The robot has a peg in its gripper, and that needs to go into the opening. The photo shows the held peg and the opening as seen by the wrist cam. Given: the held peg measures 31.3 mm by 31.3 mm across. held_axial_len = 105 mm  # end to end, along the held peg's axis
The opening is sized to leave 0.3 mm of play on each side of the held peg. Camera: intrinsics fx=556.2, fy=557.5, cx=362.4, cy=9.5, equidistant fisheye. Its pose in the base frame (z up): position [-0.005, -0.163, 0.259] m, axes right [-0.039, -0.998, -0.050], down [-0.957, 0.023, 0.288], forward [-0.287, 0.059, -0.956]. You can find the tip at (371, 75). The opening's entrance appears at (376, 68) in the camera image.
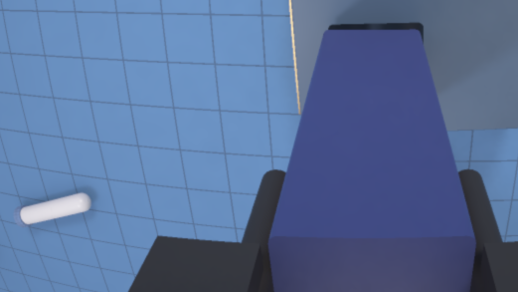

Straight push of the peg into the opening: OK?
No. Shift the peg 1.5 mm right. Then guide it straight in.

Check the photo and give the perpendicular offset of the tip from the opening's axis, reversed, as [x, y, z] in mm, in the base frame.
[-0.1, -1.5, 0.0]

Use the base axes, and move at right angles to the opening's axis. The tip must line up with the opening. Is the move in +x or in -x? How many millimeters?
-x, 0.1 mm

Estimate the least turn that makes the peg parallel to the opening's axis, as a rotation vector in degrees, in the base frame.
[-2, -2, 0]
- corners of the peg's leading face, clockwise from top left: (323, 29), (420, 29), (418, 117), (326, 117)
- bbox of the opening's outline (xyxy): [327, 22, 423, 110]
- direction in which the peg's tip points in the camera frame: [0.01, -0.26, 0.97]

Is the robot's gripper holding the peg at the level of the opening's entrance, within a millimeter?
no
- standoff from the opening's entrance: 6.4 mm
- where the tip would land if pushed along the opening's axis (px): (372, 67)
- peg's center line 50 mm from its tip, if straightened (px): (364, 155)
